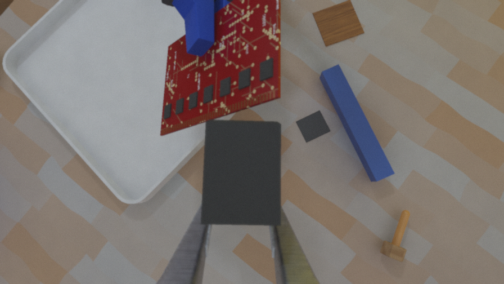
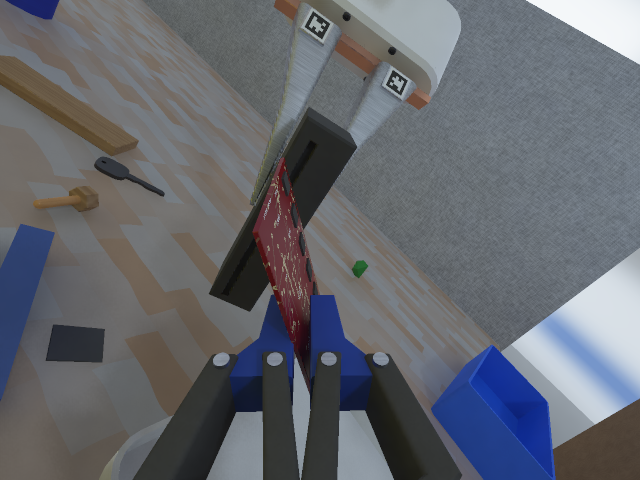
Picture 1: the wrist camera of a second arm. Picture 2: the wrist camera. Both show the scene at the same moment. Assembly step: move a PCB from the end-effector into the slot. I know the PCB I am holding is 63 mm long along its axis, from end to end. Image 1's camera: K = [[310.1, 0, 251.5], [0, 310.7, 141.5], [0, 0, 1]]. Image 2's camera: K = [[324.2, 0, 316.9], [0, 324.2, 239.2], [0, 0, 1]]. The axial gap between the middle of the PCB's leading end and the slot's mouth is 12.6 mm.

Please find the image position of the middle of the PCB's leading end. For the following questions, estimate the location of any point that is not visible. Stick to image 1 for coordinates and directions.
(207, 120)

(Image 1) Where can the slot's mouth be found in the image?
(252, 147)

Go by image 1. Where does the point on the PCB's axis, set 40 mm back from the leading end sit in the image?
(211, 51)

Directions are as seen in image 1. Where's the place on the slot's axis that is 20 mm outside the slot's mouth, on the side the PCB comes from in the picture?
(252, 111)

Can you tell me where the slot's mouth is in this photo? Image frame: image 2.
(263, 228)

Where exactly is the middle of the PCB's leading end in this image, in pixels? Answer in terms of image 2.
(307, 254)

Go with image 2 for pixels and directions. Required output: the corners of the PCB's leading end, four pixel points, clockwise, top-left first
(282, 163), (285, 163), (327, 321), (324, 322)

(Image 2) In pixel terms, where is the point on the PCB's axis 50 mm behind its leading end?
(302, 330)

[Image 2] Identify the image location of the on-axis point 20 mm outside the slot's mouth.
(257, 247)

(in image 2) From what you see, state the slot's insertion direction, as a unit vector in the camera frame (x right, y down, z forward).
[-0.01, -0.48, 0.88]

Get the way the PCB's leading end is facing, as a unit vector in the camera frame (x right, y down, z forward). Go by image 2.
[0.02, -0.51, 0.86]

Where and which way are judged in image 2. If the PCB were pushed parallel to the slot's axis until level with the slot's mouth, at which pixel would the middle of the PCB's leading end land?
(308, 241)

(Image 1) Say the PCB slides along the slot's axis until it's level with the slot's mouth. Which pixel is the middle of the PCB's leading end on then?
(206, 144)

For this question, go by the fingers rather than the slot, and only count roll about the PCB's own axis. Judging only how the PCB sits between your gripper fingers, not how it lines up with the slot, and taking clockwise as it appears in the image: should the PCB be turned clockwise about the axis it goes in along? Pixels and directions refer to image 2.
Yes

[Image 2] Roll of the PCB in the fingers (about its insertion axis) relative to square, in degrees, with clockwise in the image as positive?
-13°

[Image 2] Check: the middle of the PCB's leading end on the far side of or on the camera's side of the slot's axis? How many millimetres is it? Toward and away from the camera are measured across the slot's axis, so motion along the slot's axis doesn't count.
far side, 3.8 mm

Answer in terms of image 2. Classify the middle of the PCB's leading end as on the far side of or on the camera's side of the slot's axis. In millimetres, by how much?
far side, 3.8 mm

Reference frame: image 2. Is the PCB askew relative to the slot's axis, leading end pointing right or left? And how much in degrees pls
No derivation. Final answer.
right, 1°

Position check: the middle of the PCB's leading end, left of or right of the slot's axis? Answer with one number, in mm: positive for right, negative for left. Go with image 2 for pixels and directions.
+23.9

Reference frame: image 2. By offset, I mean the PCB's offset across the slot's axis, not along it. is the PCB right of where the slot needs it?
yes

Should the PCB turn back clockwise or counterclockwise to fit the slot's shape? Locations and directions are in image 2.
clockwise

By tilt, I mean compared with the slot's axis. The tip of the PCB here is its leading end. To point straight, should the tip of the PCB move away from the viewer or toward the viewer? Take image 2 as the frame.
away

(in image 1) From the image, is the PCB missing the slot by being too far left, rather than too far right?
Yes

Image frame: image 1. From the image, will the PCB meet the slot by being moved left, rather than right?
No

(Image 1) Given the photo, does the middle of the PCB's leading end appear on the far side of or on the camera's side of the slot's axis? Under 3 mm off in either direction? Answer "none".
camera's side
